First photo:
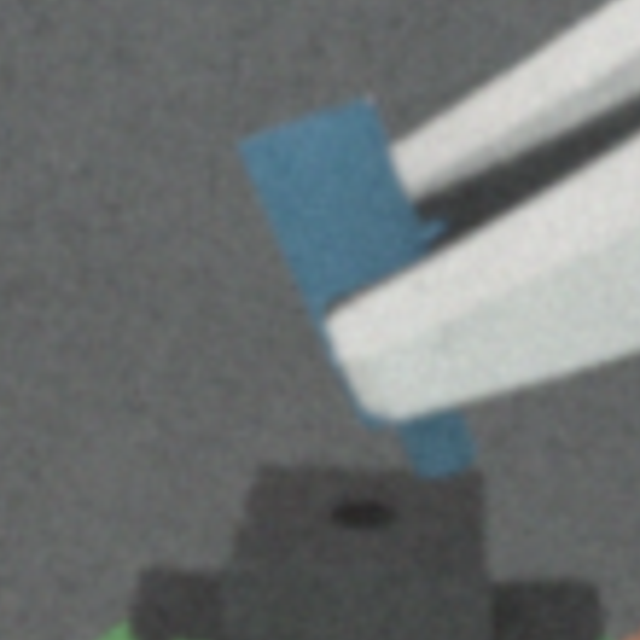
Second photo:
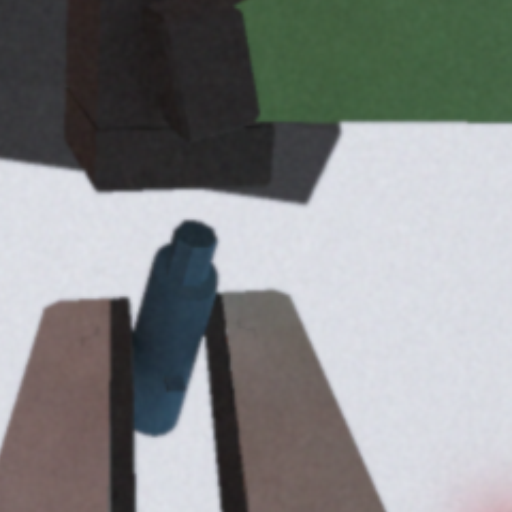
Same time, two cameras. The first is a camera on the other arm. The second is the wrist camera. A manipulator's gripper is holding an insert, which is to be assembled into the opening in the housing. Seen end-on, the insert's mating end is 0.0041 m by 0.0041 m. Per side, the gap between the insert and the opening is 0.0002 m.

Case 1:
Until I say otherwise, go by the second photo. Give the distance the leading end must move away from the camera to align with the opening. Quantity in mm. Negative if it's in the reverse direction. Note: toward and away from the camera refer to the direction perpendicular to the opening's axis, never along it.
4.8

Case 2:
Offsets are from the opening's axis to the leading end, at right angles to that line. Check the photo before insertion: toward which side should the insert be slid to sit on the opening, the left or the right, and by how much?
The left, 3.9 mm

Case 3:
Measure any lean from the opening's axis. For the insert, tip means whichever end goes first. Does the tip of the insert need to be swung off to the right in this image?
No.

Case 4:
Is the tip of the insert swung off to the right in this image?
Yes.

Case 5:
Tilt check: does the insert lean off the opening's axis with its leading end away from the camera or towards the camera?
towards

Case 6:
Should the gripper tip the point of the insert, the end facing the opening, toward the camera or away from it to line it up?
Away from it
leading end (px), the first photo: (448, 463)
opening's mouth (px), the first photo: (363, 514)
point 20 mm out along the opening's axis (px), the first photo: (359, 251)
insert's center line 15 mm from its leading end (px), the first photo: (363, 268)
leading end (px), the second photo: (196, 233)
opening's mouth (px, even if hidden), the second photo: (160, 164)
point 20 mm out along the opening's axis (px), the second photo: (150, 344)
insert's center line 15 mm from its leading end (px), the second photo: (166, 339)
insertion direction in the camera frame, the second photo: [0.04, -0.95, -0.31]
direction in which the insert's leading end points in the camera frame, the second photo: [0.16, -0.78, -0.61]
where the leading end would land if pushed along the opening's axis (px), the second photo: (200, 181)
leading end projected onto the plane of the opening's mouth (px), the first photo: (448, 530)

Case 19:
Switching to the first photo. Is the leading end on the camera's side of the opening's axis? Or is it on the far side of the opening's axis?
camera's side

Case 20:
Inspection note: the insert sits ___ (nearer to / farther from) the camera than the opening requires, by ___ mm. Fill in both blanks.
Nearer to, 2.6 mm
